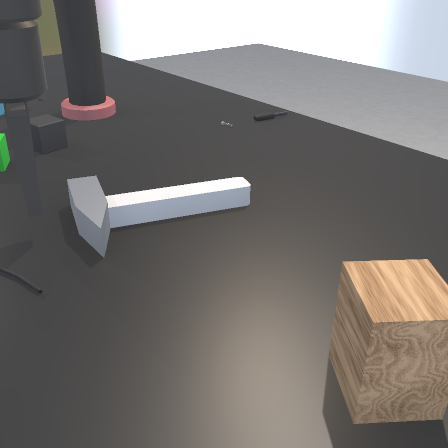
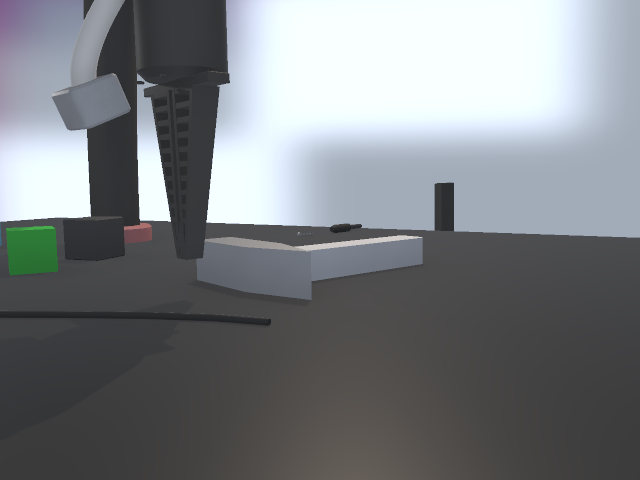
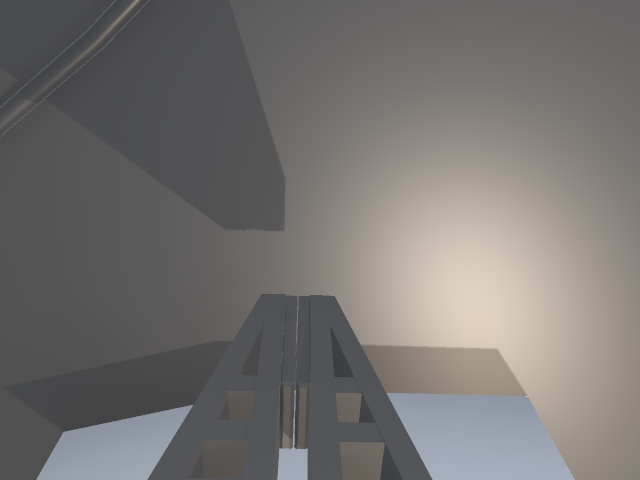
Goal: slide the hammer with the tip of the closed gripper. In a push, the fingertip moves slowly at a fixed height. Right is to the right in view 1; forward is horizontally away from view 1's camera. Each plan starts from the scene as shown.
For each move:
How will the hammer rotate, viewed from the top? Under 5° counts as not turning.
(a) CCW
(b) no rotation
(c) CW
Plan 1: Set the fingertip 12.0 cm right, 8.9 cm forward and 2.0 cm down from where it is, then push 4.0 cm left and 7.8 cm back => c
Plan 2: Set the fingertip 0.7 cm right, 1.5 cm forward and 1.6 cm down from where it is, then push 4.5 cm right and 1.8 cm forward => b
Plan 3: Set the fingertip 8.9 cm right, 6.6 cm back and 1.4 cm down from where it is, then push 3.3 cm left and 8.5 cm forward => c
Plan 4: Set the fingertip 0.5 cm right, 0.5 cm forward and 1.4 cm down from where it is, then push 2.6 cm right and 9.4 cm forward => c
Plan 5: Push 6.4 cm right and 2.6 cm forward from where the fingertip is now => a
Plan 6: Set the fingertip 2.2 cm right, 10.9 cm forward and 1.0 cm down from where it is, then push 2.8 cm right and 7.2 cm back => b
